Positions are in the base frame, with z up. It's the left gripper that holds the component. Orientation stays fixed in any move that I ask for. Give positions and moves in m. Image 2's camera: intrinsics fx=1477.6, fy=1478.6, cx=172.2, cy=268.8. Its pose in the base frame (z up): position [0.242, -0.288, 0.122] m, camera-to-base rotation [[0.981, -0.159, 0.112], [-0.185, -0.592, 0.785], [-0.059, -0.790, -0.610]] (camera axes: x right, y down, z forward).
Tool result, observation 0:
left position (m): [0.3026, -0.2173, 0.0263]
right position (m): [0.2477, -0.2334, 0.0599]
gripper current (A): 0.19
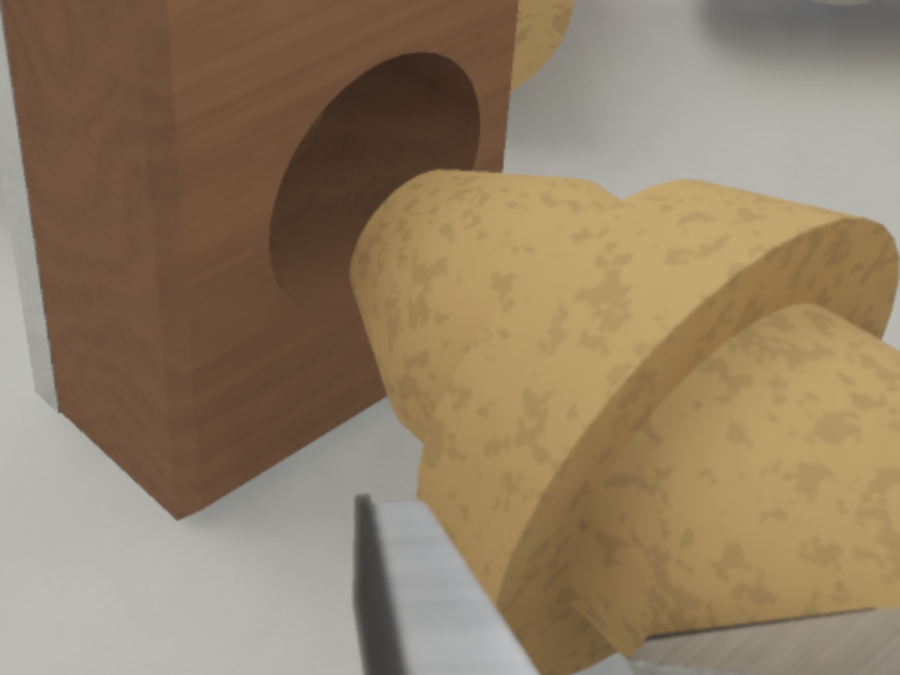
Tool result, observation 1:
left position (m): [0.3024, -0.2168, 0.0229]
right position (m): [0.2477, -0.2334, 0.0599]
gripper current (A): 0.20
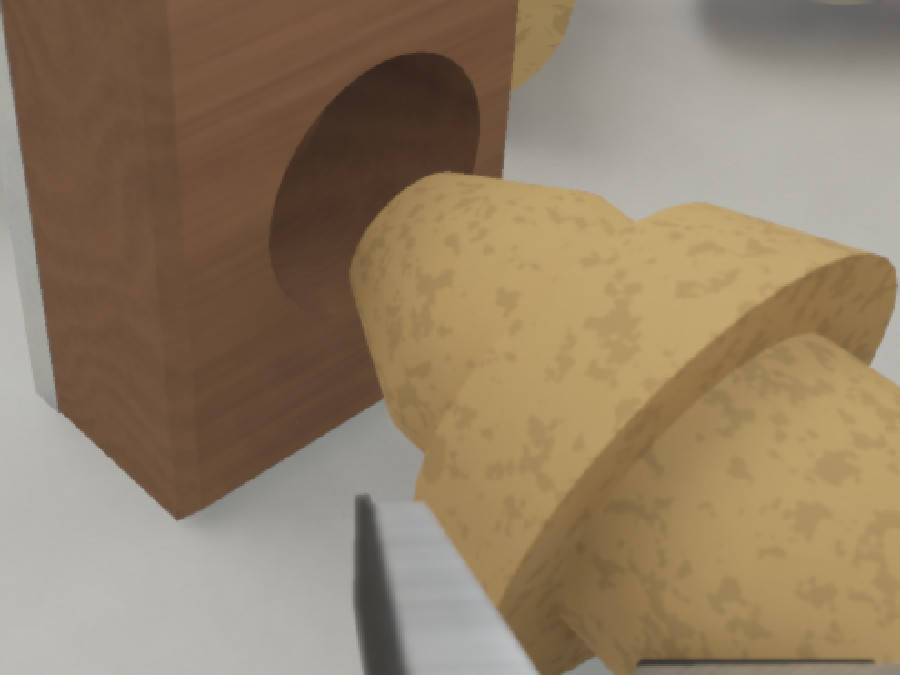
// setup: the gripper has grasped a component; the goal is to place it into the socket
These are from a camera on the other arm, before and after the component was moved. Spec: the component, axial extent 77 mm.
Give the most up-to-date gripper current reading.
0.20 A
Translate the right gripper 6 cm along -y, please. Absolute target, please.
[0.2477, -0.2934, 0.0599]
